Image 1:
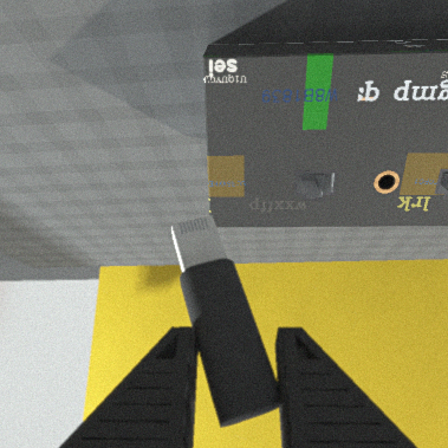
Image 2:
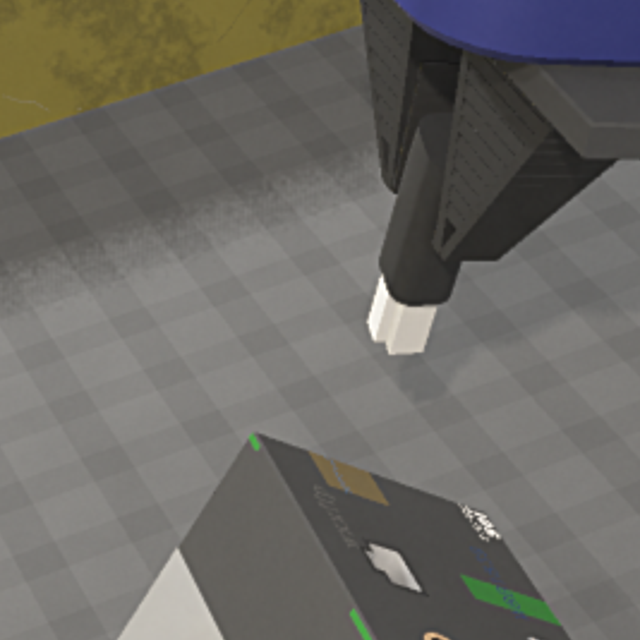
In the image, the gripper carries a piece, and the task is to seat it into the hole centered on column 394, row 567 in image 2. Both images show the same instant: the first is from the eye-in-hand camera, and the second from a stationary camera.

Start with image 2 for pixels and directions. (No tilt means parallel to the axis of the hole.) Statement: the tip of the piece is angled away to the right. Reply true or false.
true
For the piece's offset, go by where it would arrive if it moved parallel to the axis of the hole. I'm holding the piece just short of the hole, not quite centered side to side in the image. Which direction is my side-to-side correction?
Rightward.
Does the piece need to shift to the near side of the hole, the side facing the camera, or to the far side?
near
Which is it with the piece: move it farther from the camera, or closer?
Move it closer to the camera, 31.3 mm.
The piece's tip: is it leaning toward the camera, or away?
away
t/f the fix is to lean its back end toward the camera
false
